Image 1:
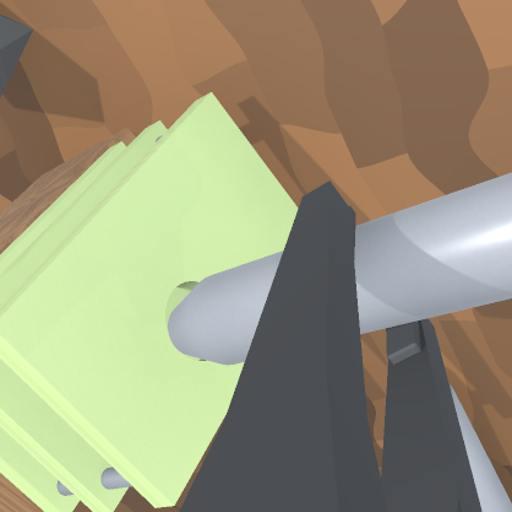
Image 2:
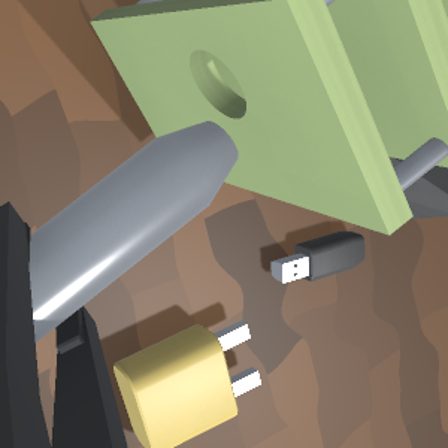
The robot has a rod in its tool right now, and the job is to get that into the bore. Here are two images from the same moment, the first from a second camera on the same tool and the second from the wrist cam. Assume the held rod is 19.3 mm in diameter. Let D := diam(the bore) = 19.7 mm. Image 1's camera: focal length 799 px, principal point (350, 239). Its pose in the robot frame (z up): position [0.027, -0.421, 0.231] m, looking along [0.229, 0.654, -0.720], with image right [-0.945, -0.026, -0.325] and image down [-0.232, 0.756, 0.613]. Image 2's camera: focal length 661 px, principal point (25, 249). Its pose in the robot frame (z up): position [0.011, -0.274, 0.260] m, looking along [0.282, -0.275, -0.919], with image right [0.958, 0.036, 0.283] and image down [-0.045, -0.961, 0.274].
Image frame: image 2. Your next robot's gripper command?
Shift the rod 10.9 mm toward the top of the picture and 9.2 mm away from the viewer. Then guide it straight in.
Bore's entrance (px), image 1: (197, 320)
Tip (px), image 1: (188, 329)
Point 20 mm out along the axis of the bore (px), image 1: (256, 302)
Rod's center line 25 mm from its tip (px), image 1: (269, 306)
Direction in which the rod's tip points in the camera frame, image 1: [-0.77, 0.25, 0.59]
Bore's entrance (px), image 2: (217, 85)
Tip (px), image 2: (220, 141)
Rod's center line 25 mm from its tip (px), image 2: (134, 208)
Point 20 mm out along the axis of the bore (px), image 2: (152, 134)
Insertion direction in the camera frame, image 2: [0.79, -0.61, 0.06]
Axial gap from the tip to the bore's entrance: 11.6 mm
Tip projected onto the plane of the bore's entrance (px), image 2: (259, 110)
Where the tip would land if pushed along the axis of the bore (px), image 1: (154, 339)
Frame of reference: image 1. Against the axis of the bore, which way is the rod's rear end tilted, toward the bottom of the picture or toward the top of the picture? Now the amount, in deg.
1 degree down
